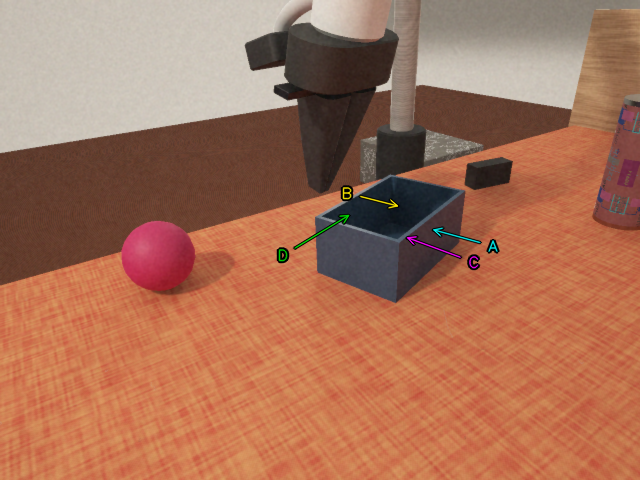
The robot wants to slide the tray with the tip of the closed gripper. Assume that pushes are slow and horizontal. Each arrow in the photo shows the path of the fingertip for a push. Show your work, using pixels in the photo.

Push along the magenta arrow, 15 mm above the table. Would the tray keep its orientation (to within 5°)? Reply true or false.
Center of mass: [392, 236]
Path: [460, 257] to [407, 237]
Looking along the push, its line passes 21 mm right of the center of mass.
Pushing on the right turns it counterclockwise.
Answer: false
